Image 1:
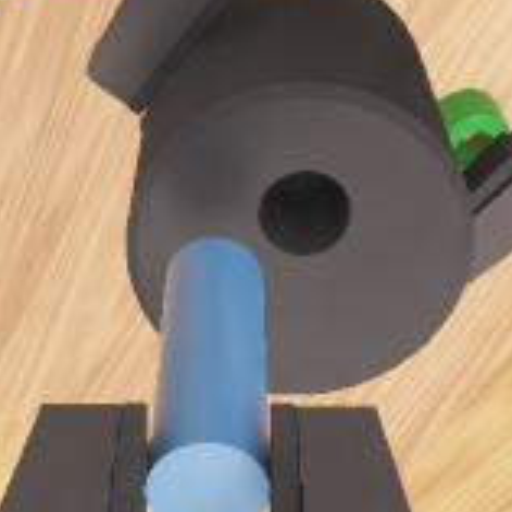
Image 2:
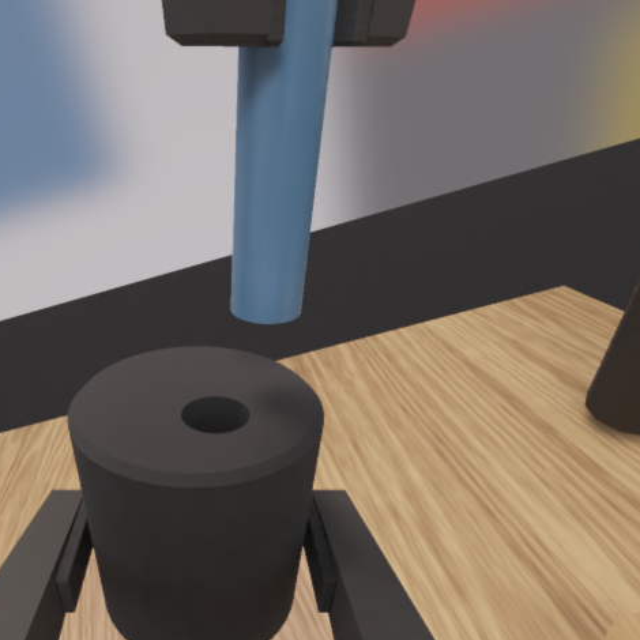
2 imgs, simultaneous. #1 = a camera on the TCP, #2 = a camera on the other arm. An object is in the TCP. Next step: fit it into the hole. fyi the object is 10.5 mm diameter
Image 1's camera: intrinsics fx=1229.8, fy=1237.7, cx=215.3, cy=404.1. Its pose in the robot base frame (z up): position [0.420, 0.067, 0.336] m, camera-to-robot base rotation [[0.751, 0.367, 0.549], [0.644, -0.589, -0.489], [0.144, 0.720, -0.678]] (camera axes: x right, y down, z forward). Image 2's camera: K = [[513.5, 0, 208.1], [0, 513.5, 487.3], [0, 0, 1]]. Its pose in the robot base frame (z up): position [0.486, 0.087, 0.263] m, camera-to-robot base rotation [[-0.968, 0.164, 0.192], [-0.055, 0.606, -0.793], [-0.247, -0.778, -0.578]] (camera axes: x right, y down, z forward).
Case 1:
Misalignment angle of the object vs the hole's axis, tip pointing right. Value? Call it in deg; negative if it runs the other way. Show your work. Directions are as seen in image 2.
Tip at (265,309)
30 mm back along its center line: (284,45)
If it were straight, that would be at (284,45)
The difference has a component of 0.0 px left
At about 8.98 px/mm, that's 0.0 / 8.98 = 0.0 mm
Its rear end leans asin(0.0 / 30) = 0° that way
Final answer: 0
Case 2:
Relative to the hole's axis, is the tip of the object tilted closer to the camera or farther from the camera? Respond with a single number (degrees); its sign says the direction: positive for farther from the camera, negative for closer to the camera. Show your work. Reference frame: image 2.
If it were straight, the object would be seen about 69° from end-on
It's seen about 69° from end-on
Its rear end leans 69 - 69 = 0°
Final answer: 0
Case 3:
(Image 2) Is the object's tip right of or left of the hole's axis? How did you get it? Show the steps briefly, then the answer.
Tip at (265,309), hole at (215,414)
Gap along the axis ≈ 13.8 mm
Pushed straight in, it lands at (259,391)
Its miss has a component of 43.1 px right
Scale that way ≈ 6.19 px/mm
Offset = 43.1 / 6.19 = 7.0 mm
Final answer: right
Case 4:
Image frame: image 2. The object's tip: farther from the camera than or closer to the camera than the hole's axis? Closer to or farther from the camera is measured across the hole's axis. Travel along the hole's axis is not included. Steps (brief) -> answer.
Image 2: tip at (265,309), hole at (215,414)
Image 1: tip at (214,281), hole at (304,214)
Let g be the gap along the axis, d the offset away from image 2's camera, and s the offset to the right in image 2
s ≈ 7.0 mm
In image 2 it looks 15.5 mm out along the axis: 0.85 g + 0.53 d - 0.03 s = 15.5
In image 1 it looks -10.3 mm across the axis (right is positive): -0.75 d - 0.66 s = -10.3
Solving: g = 13.8 mm, d = 7.6 mm
Final answer: farther
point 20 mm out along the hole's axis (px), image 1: (313,301)
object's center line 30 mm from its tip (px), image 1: (209,450)
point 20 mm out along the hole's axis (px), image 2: (216,283)
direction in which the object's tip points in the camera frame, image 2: [0.00, 0.76, 0.65]
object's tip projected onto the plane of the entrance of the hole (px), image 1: (216,222)
